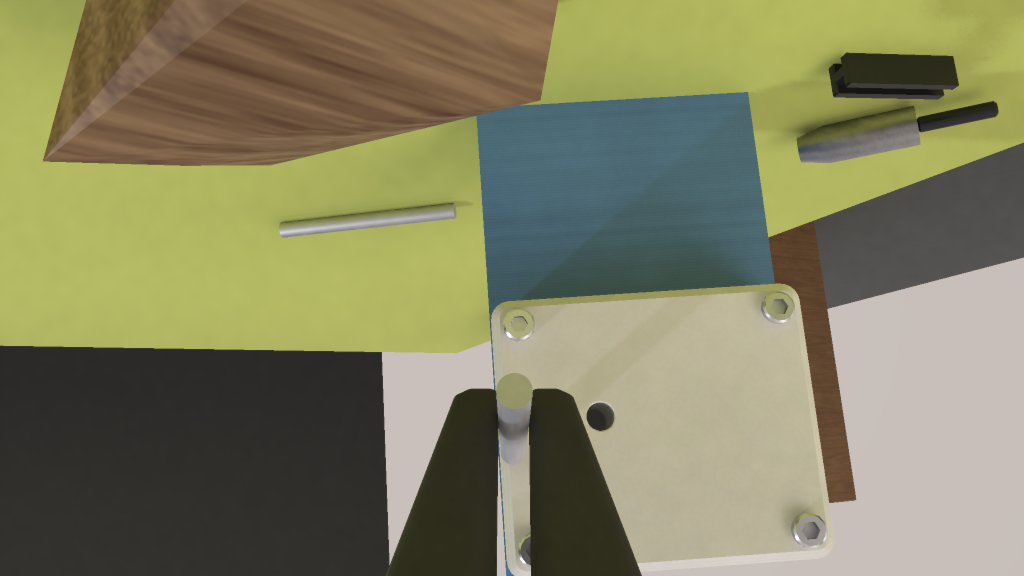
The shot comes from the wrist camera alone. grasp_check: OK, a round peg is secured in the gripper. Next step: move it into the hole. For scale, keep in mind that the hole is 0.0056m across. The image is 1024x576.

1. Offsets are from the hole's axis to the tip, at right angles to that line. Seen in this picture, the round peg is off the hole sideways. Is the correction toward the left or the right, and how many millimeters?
Toward the right, 17 mm
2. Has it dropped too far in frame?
Yes
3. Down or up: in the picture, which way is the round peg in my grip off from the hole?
down
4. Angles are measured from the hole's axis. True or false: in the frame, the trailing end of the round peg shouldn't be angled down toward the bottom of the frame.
False
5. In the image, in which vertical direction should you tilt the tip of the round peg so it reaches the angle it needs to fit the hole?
Up
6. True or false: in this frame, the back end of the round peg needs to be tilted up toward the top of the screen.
False
